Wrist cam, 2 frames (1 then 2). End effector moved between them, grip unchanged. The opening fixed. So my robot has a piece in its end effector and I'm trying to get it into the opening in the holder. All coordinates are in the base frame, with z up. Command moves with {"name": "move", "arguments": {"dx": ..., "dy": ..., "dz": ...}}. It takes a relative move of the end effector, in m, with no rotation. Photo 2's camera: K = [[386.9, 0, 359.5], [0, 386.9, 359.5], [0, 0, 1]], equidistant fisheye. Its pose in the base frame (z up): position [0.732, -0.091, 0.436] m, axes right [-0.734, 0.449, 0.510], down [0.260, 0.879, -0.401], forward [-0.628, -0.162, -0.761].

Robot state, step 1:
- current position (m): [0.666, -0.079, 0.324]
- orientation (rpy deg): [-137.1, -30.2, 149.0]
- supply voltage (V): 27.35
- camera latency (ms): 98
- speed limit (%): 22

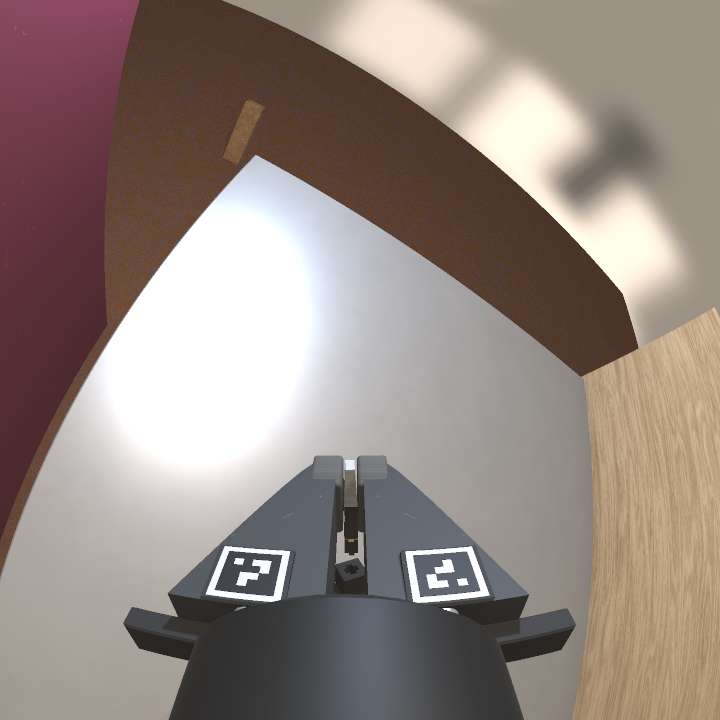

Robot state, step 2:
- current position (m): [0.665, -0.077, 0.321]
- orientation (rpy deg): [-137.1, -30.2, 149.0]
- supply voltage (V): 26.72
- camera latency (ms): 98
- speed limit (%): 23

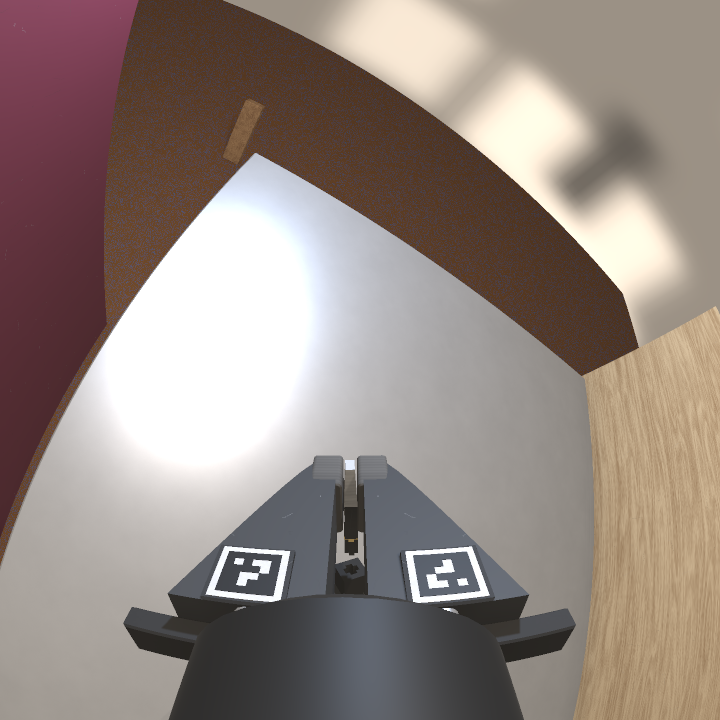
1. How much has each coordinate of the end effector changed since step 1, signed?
[-0.001, 0.002, -0.003]

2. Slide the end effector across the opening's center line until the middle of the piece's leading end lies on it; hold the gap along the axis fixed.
{"name": "move", "arguments": {"dx": -0.001, "dy": -0.001, "dz": -0.001}}

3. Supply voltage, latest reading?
26.72 V
